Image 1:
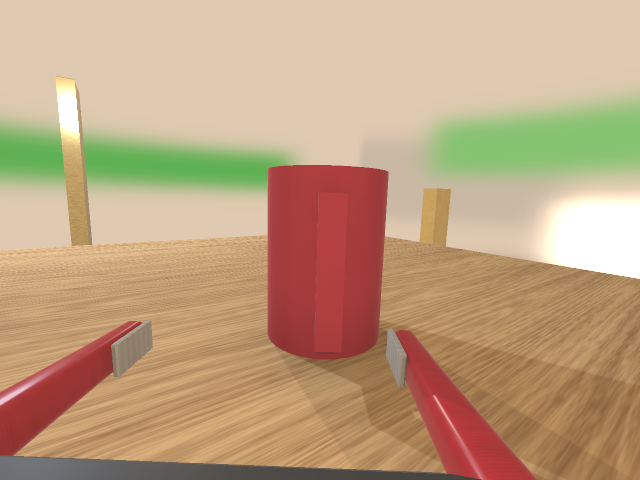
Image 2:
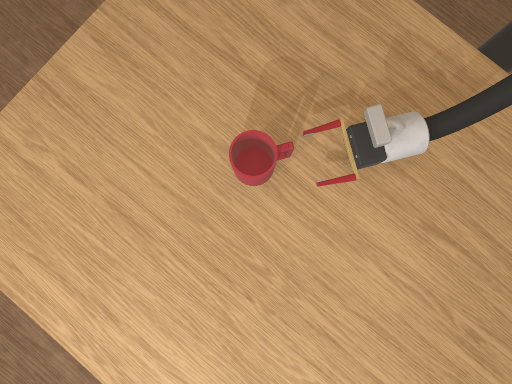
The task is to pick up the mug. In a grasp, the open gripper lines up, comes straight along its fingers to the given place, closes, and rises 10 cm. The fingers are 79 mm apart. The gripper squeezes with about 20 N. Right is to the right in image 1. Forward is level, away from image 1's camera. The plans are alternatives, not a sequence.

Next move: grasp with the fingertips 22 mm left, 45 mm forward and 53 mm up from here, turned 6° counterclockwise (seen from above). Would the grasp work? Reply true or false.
false

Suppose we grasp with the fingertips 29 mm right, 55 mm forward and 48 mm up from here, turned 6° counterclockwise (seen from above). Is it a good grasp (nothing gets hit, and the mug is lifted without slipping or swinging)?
Yes.

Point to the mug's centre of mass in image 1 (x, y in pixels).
(325, 265)

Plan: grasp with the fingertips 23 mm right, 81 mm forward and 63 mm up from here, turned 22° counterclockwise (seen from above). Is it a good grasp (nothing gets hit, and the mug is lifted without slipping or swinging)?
Yes.

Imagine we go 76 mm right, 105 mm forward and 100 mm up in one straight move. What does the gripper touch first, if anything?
The mug

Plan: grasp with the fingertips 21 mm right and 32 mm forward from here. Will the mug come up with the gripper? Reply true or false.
true

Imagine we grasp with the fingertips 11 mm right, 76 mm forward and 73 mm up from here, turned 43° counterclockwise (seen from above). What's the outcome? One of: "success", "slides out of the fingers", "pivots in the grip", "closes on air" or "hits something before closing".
closes on air

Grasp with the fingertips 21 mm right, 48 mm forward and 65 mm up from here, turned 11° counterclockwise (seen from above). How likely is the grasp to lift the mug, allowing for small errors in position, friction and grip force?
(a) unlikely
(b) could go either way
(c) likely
a
